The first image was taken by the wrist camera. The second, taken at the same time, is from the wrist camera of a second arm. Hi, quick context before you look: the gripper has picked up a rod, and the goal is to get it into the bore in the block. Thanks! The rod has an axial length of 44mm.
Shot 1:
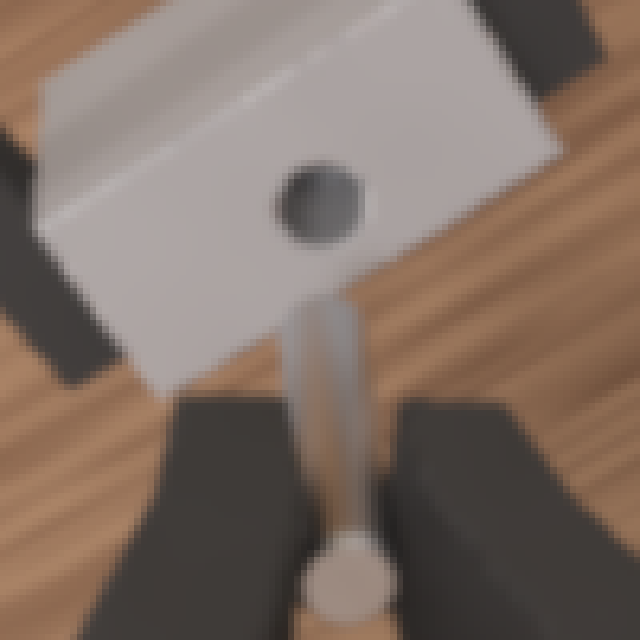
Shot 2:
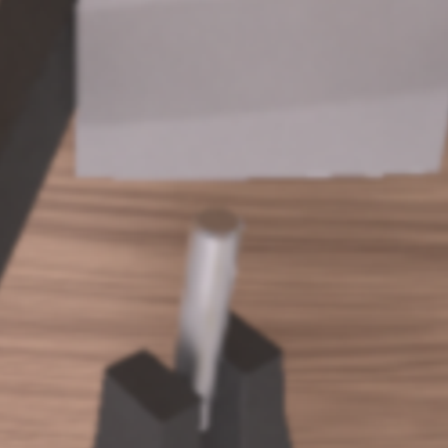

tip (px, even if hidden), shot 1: (322, 331)
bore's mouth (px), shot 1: (322, 207)
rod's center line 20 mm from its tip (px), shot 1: (333, 433)
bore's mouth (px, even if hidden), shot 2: (256, 118)
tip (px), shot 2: (217, 220)
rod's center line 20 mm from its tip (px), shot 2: (202, 318)
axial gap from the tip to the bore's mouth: 20 mm
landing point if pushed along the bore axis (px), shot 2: (228, 109)
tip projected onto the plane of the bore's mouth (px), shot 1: (302, 245)
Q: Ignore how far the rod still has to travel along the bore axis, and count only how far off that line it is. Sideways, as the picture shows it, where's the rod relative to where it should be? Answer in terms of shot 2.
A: Too far left
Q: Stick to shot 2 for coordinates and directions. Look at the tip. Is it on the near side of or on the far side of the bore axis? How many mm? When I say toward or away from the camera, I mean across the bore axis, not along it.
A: 2 mm to the far side
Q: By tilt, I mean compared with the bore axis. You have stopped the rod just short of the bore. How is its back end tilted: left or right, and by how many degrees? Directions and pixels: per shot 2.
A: Left, 2°
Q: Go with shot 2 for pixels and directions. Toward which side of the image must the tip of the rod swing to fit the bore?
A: Left
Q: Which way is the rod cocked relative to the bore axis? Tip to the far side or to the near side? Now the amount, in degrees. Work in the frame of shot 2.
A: 2° to the far side
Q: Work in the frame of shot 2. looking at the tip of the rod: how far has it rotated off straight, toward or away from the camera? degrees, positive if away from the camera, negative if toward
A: +2°
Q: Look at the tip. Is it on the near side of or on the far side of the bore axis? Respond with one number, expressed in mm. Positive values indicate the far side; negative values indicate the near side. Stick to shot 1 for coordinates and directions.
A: 3
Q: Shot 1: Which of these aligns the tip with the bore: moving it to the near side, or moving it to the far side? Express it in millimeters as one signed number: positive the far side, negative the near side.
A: -3
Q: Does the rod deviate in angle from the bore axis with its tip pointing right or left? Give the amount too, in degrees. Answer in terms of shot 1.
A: 3° right
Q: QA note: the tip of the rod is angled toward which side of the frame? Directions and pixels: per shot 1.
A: Right
